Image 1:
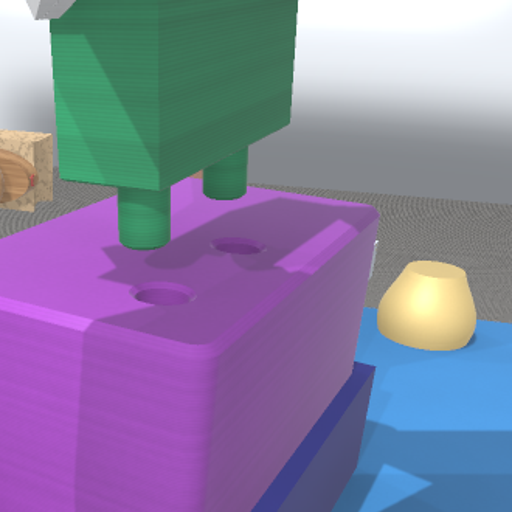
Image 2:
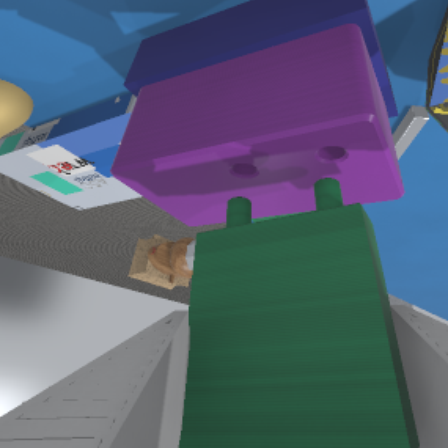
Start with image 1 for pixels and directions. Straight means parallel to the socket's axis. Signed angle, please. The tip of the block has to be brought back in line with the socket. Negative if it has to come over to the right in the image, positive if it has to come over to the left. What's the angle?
3°
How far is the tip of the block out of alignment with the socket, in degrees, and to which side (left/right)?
3 degrees, right
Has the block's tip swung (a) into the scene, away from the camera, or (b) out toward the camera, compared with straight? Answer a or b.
a
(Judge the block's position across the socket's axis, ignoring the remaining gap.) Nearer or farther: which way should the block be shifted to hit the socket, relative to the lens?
Nearer
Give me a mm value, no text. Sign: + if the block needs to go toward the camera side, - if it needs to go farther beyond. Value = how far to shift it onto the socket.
5.1
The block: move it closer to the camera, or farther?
Closer
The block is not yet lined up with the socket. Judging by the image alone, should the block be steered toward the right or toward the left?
Toward the right
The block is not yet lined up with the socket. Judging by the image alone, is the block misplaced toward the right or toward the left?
Toward the left
